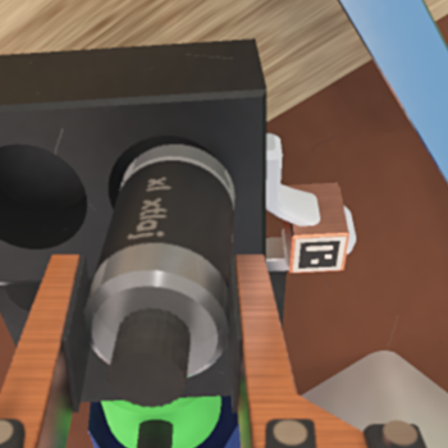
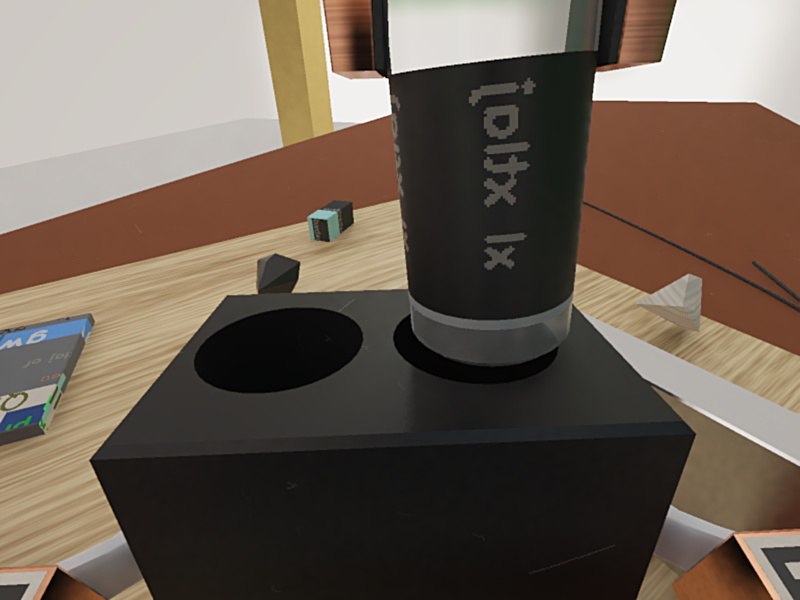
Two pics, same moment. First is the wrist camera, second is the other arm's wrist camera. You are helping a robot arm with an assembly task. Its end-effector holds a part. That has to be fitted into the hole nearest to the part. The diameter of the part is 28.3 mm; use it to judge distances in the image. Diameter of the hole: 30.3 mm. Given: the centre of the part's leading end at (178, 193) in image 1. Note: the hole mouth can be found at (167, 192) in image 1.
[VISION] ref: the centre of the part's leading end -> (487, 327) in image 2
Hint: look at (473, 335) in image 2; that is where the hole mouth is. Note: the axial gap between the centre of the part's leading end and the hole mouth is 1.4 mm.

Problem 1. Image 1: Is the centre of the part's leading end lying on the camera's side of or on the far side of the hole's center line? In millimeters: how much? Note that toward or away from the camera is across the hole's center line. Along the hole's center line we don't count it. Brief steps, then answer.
Image 1: leading end at (178, 193), hole at (167, 192)
Image 2: leading end at (487, 327), hole at (473, 335)
Let g be the gap along the axis, d the offset away from image 1's camera, and s the offset to the right in image 1
s ≈ 2.7 mm
In image 1 it looks 0.1 mm out along the axis: 0.47 g + 0.88 d - 0.01 s = 0.1
In image 2 it looks 1.7 mm out along the axis: 0.87 g - 0.49 d + 0.05 s = 1.7
Solving: g = 1.4 mm, d = -0.6 mm
=> Camera's side, 0.6 mm
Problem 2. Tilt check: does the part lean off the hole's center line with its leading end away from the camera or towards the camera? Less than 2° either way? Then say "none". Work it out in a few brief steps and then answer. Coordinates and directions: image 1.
If it were straight, the part would be seen about 28° from end-on
It's seen about 31° from end-on
Its tail end leans 31 - 28 = 3° away from the camera, so its leading end points towards the camera
=> Towards
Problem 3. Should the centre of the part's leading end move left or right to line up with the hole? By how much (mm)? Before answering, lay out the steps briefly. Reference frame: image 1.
Leading end at (178, 193), hole at (167, 192)
Gap along the axis ≈ 1.4 mm
Pushed straight in, it lands at (178, 190)
Its miss has a component of 10.7 px right
Scale that way ≈ 3.95 px/mm
Offset = 10.7 / 3.95 = 2.7 mm
=> Left, 2.7 mm
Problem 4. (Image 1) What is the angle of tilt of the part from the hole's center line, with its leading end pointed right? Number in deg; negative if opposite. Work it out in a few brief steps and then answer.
Leading end at (178, 193)
50 mm back along its center line: (156, 322)
If it were straight, that would be at (174, 317)
The difference has a component of 17.8 px left
At about 5.12 px/mm, that's 17.8 / 5.12 = 3.5 mm
Its tail end leans asin(3.5 / 50) = 4° that way, so its leading end points right
=> 4
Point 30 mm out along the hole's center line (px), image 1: (164, 257)
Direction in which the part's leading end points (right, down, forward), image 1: [0.07, -0.65, 0.76]
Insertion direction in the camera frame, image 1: [0.00, -0.63, 0.78]
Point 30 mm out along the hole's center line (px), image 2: (482, 170)
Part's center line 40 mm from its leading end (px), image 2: (487, 89)
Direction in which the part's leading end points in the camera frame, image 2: [0.10, 0.89, 0.45]
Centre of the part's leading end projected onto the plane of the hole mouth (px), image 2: (487, 334)
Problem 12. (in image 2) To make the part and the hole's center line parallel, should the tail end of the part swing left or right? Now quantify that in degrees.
Right, 4°
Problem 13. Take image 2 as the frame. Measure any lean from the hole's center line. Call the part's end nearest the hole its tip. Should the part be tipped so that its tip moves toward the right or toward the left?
Its tip should move toward the left.
